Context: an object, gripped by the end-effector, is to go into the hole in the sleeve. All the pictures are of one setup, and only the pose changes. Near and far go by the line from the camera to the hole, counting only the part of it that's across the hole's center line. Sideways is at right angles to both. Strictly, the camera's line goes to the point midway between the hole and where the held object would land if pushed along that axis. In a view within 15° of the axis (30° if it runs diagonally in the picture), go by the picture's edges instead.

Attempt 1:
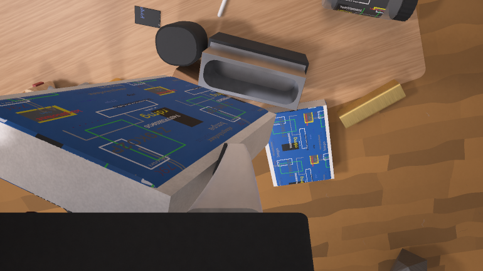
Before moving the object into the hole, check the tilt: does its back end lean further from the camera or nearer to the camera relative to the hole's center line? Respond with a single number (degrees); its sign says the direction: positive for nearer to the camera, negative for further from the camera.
2

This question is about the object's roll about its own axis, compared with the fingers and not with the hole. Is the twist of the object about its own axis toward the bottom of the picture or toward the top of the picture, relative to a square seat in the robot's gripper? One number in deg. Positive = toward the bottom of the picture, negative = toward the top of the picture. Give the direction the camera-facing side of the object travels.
16

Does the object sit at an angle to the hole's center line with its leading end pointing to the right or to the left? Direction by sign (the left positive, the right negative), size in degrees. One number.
-18
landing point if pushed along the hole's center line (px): (231, 79)

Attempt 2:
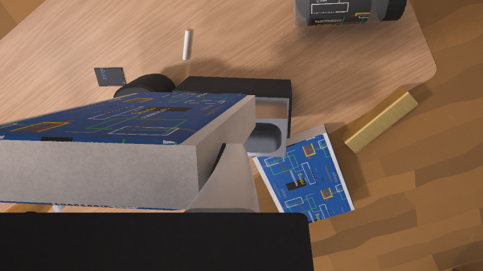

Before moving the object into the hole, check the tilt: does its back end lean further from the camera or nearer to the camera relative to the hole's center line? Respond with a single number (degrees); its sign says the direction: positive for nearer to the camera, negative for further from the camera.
7

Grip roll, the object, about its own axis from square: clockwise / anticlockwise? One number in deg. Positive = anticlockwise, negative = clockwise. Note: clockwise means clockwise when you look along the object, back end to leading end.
0

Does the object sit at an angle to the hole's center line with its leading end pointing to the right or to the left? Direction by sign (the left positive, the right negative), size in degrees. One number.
-9
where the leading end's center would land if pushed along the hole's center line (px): (198, 104)

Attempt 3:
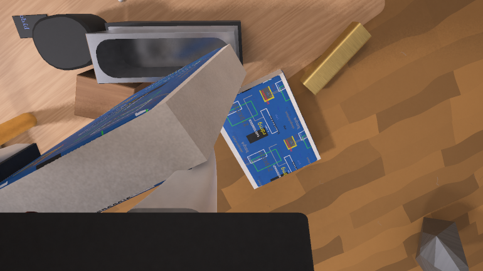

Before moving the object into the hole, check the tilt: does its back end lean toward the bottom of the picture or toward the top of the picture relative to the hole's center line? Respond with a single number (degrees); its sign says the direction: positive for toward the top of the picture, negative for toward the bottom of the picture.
-3

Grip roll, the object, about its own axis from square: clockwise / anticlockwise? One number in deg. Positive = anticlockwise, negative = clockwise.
27

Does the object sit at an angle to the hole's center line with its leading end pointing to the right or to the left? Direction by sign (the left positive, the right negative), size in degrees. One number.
-8
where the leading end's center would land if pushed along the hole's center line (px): (187, 83)

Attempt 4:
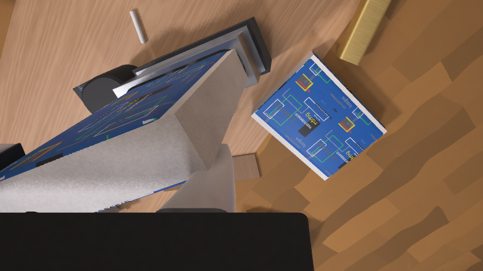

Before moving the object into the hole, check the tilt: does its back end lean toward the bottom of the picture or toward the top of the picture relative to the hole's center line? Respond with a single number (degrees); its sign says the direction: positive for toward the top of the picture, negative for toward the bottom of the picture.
0

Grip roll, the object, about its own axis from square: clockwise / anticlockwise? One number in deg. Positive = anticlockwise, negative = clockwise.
22

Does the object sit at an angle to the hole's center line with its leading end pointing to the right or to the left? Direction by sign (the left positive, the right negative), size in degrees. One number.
0
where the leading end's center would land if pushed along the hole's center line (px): (185, 86)

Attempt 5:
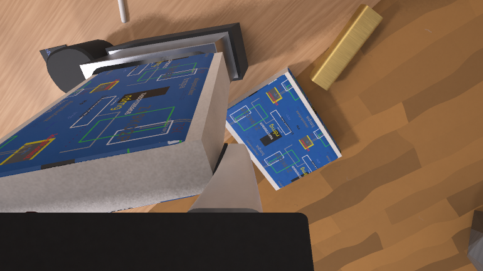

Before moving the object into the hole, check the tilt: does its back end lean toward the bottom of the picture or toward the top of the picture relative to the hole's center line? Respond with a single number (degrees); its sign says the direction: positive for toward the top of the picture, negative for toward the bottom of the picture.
-4

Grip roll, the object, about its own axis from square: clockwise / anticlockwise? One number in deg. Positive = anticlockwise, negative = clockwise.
8

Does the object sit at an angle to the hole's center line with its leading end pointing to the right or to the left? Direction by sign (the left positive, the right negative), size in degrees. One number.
7
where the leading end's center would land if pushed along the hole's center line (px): (167, 75)

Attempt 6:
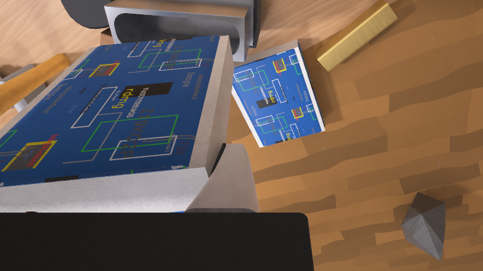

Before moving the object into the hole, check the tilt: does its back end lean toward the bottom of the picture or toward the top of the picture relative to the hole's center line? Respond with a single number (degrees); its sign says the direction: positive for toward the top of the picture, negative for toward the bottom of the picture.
-3

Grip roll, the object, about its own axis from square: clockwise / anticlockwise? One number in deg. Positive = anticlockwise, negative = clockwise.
4

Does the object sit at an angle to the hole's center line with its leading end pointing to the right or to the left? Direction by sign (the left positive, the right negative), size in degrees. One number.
5
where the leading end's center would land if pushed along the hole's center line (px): (179, 41)

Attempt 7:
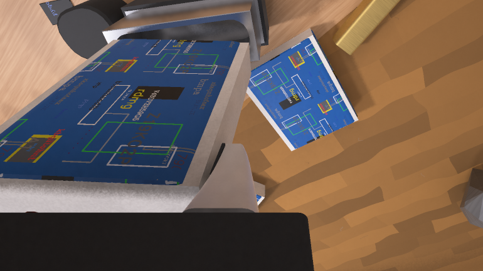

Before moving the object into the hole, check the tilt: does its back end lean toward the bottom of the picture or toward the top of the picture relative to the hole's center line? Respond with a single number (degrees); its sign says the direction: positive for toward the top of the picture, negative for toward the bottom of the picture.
-3

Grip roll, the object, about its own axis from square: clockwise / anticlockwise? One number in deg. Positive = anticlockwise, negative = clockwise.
0

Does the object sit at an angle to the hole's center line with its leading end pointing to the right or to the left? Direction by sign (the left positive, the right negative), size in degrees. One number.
-4
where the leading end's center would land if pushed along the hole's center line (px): (186, 52)
